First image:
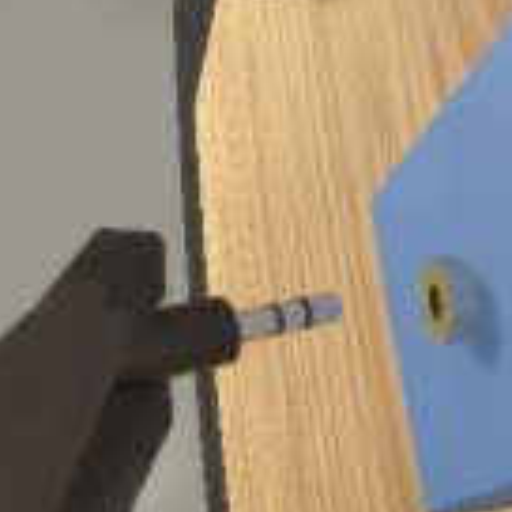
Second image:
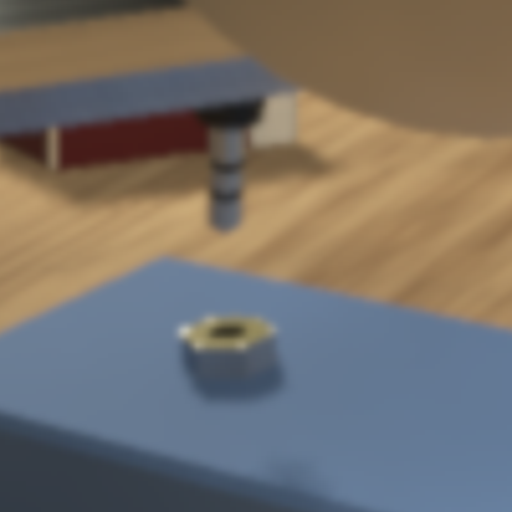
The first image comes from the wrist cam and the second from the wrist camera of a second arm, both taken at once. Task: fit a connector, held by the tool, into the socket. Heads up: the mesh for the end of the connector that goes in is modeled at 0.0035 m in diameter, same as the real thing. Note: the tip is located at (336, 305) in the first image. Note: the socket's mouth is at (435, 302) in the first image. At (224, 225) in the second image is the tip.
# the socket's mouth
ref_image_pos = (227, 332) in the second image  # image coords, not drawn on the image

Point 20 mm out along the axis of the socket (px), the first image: (260, 321)
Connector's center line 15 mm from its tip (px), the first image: (216, 331)
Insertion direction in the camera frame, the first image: [0.91, -0.09, 0.40]
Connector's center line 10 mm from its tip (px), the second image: (227, 144)
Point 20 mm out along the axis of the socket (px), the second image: (211, 146)
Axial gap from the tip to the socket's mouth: 11.4 mm
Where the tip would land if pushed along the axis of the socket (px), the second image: (233, 330)
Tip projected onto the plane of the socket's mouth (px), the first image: (434, 294)

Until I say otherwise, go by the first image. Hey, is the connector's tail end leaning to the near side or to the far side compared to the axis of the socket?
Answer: Near side

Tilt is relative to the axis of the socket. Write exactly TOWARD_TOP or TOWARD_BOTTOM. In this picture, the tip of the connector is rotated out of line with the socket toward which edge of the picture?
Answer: TOWARD_TOP

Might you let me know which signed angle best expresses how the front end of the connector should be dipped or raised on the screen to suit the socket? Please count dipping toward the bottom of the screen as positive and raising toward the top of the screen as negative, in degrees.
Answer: +5°

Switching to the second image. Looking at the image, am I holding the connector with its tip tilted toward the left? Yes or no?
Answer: Yes
